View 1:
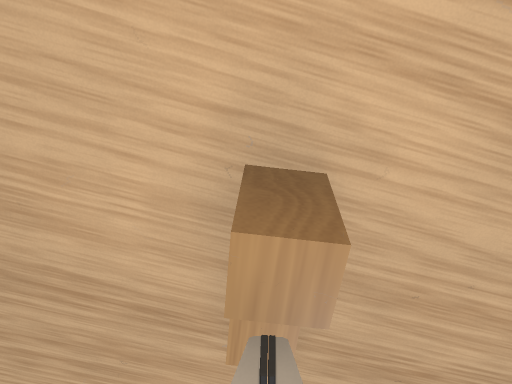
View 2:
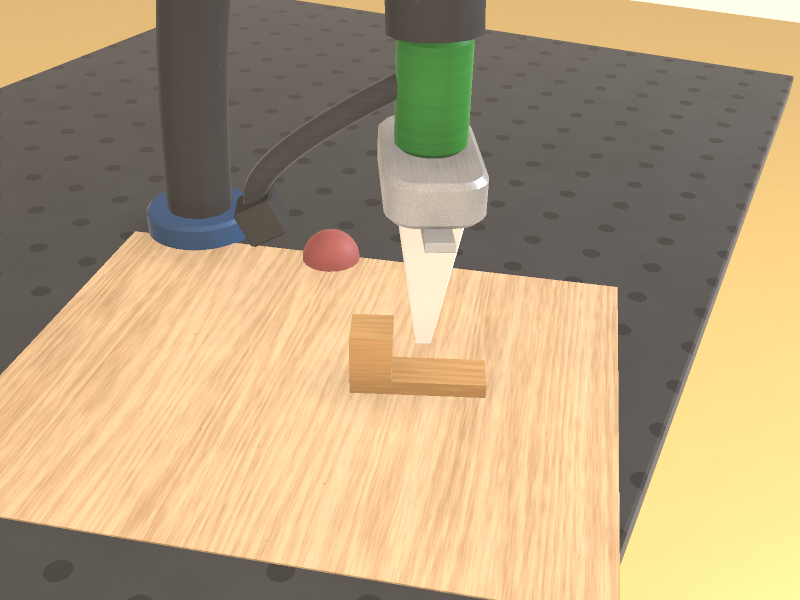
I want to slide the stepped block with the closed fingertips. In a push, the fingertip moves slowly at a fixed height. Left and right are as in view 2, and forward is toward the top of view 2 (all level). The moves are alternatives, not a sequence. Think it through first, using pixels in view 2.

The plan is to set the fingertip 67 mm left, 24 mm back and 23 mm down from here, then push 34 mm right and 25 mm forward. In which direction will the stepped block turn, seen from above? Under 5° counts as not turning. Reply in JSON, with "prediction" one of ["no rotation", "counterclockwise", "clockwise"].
Center of mass: (394, 361)
Path: (316, 389) to (371, 367)
Looking along the push, its line passes 9 mm left of the center of mass.
Pushing on the left turns it clockwise.
Answer: {"prediction": "clockwise"}

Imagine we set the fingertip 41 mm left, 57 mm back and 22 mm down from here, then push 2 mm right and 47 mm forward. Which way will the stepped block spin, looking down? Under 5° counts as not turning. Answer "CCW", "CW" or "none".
Center of mass: (394, 361)
Path: (356, 420) to (362, 374)
Looking along the push, its line passes 21 mm left of the center of mass.
Pushing on the left turns it clockwise.
Answer: CW

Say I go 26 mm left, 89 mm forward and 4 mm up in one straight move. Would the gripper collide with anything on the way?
Path of the gripper's tip: (422, 340) to (384, 266)
Height above the table: 34 mm to 38 mm
Nothing is in the way.
Answer: No

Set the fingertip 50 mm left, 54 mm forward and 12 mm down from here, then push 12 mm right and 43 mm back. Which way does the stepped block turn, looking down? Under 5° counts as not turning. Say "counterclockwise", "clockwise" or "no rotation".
Center of mass: (394, 361)
Path: (348, 309) to (364, 344)
Looking along the push, its line passes 17 mm right of the center of mass.
Pushing on the right turns it counterclockwise.
Answer: counterclockwise

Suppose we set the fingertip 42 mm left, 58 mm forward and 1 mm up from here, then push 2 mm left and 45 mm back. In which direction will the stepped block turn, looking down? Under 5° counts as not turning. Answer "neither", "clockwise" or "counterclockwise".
Center of mass: (394, 361)
Path: (360, 291) to (355, 326)
Looking along the push, its line passes 27 mm right of the center of mass.
Pushing on the right turns it counterclockwise.
Answer: counterclockwise

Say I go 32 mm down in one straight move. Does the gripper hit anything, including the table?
Path of the gripper's tip: (422, 340) to (420, 380)
Height above the table: 34 mm to 2 mm
After 25 mm, a finger hits the stepped block at (428, 372).
Answer: Yes
